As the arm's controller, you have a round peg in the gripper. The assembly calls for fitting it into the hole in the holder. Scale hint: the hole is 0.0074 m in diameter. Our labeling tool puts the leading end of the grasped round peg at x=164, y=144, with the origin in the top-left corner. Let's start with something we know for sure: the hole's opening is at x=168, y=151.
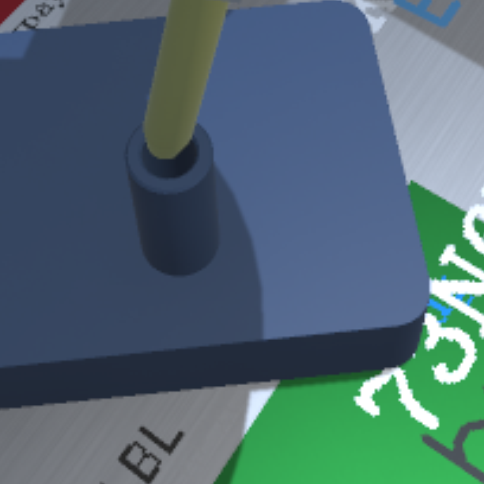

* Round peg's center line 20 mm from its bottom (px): x=185, y=56
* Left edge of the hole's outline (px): x=141, y=155
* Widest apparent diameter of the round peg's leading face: 34 px
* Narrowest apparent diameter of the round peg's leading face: 30 px
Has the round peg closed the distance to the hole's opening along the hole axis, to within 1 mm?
Yes
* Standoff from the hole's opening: 0.6 mm
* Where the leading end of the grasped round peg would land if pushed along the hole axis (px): x=164, y=146
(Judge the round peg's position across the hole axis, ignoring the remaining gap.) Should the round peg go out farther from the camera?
No
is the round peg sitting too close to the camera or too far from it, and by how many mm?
too far from the camera, 0.9 mm
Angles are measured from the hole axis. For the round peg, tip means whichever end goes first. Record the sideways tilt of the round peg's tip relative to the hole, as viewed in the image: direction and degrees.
Left, 12°
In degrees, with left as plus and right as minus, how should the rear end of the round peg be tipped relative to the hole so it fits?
+12°
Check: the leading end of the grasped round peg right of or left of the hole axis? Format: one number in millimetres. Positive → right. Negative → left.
-0.5
